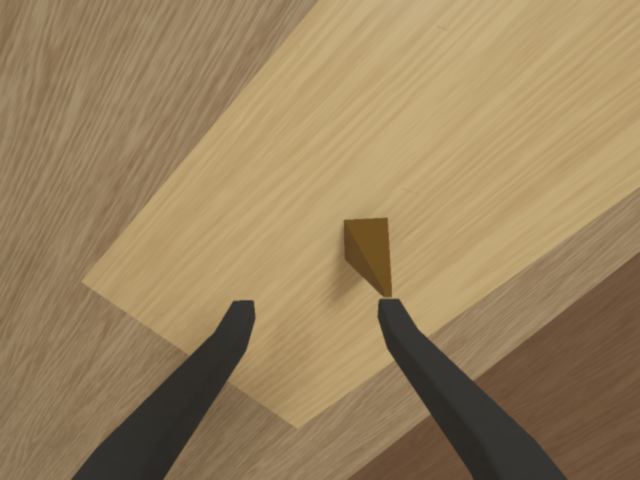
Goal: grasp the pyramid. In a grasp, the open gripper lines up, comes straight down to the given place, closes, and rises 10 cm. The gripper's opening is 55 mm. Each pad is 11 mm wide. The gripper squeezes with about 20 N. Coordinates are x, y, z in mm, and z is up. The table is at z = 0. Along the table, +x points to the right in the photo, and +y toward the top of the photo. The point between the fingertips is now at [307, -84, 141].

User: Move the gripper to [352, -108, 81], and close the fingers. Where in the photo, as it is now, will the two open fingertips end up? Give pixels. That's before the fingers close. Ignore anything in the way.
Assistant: [344, 286] and [427, 285]

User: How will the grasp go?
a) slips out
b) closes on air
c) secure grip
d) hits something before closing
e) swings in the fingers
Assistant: c

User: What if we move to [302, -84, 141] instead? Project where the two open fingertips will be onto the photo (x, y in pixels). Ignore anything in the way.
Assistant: [244, 310] and [367, 308]

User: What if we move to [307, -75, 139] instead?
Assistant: [253, 290] and [378, 289]
